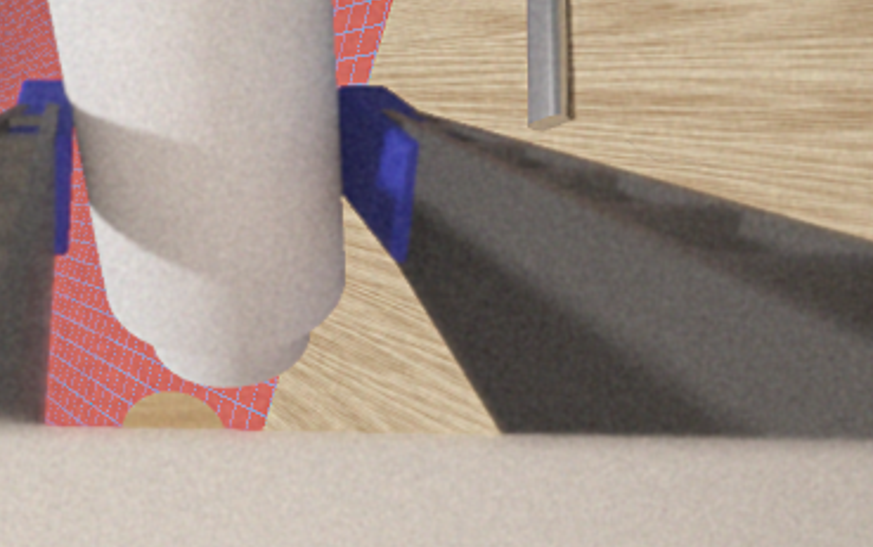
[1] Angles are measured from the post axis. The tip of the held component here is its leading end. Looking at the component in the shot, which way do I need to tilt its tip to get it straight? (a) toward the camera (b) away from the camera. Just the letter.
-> b

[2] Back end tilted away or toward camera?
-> away

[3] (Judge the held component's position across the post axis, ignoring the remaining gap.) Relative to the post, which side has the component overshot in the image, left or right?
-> Right

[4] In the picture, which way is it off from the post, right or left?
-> right

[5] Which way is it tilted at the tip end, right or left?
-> right

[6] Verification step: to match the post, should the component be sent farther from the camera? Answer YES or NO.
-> NO

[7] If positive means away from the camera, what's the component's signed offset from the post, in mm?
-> +6 mm
